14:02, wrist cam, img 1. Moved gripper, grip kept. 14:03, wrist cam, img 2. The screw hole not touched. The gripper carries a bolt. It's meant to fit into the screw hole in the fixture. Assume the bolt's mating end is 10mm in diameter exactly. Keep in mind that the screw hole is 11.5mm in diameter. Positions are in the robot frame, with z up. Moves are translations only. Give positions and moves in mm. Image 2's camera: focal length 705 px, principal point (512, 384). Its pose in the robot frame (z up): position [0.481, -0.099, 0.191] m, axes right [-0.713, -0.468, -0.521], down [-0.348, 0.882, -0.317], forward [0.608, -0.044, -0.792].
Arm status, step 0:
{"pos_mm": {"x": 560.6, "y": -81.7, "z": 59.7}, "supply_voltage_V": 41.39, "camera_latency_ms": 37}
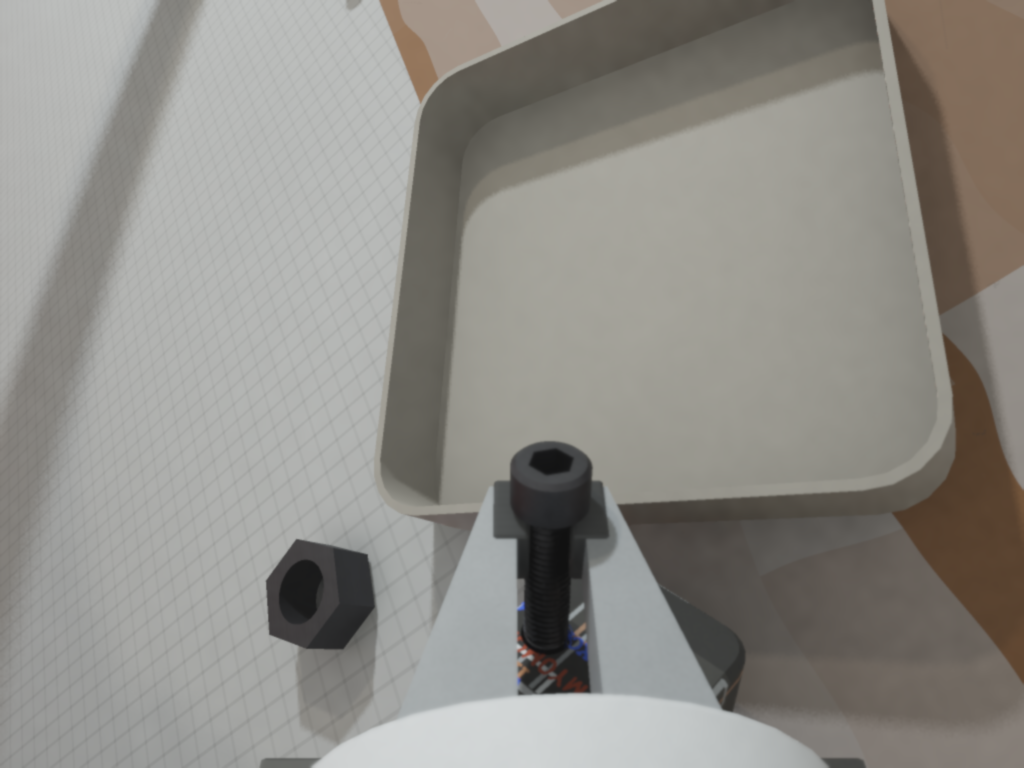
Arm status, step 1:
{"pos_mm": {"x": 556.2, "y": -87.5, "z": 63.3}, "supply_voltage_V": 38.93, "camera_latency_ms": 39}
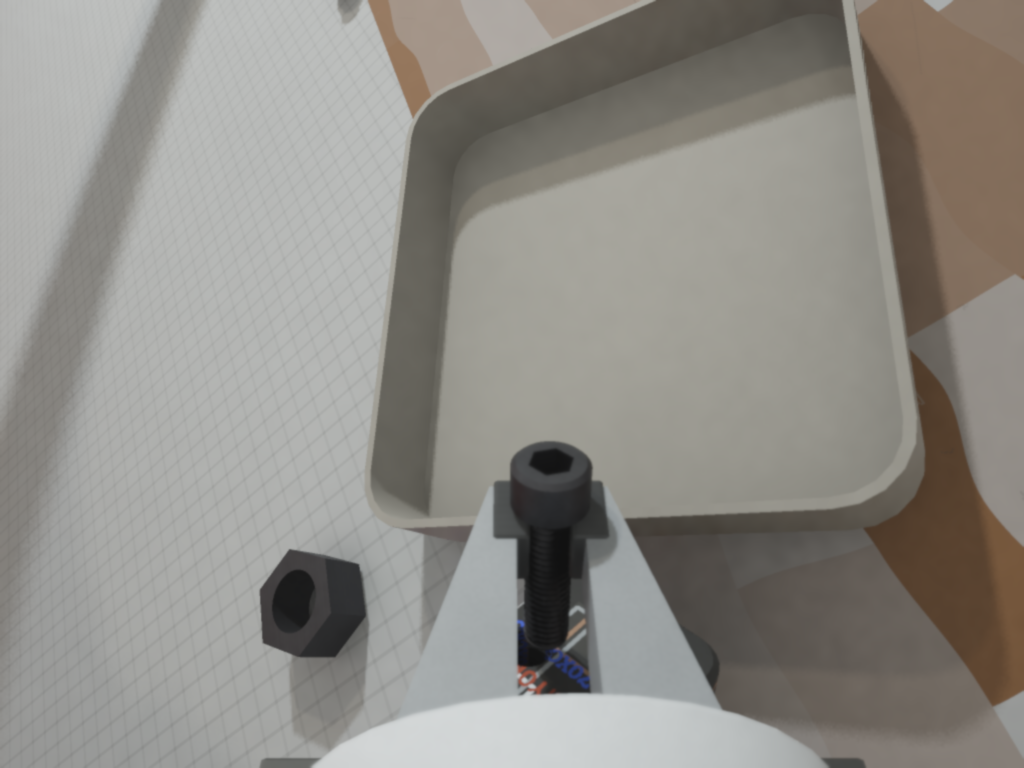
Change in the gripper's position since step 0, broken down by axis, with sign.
{"x": -4.4, "y": -5.8, "z": 3.6}
